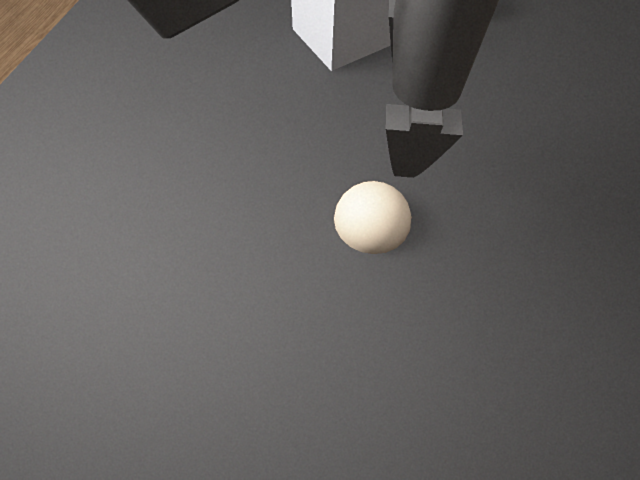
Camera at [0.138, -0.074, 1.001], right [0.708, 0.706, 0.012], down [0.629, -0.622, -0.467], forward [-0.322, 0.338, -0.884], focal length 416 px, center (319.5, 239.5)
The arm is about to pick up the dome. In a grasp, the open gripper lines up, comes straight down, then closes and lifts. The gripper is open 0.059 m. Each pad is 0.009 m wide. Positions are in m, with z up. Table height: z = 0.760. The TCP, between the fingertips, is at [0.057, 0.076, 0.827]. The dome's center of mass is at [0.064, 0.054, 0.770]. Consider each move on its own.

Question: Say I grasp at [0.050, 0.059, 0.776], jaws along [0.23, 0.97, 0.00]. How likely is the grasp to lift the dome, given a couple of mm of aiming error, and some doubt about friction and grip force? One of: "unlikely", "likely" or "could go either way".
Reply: unlikely

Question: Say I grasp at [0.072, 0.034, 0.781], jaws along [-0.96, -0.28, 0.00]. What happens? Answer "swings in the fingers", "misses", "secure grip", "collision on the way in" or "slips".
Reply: misses

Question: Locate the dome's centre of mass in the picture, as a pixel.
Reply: [374, 212]
